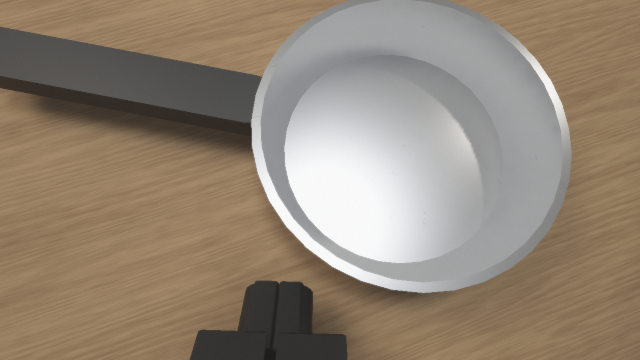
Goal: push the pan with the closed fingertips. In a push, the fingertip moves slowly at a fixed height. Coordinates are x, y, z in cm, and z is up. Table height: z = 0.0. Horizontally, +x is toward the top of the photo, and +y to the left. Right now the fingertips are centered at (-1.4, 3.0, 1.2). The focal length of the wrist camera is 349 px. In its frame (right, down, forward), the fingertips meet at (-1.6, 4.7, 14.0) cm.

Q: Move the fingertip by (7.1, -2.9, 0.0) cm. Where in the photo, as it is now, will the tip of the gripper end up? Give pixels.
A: (347, 134)

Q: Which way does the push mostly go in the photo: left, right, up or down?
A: up

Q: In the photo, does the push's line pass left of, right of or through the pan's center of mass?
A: Left of it

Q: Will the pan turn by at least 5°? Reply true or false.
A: true

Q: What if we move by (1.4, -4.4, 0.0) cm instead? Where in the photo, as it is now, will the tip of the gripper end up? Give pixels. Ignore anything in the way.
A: (386, 262)
